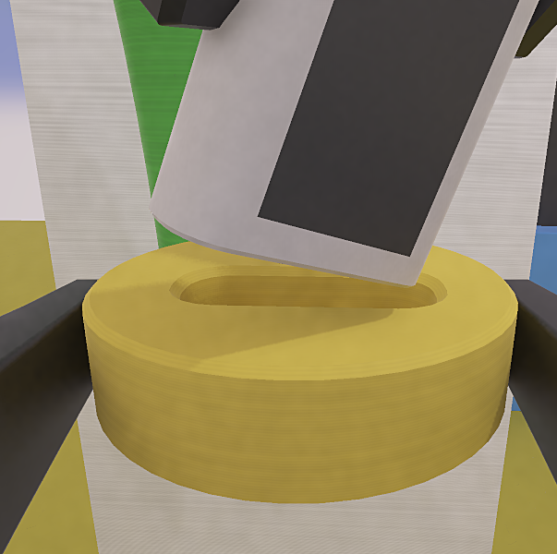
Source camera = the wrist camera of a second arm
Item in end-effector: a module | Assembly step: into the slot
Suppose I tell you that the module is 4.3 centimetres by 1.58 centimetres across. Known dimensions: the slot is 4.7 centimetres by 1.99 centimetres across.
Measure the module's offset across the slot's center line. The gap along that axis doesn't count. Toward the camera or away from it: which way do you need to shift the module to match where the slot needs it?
Away
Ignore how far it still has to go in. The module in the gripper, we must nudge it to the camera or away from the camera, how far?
Away from the camera, 20.4 mm.
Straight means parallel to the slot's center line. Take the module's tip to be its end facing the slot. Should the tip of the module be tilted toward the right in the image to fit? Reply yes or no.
yes
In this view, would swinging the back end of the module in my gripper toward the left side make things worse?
No
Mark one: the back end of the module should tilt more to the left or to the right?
left
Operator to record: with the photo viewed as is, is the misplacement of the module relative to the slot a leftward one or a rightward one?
Leftward
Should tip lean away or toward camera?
away
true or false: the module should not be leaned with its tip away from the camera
false
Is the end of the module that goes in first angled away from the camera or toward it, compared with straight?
toward
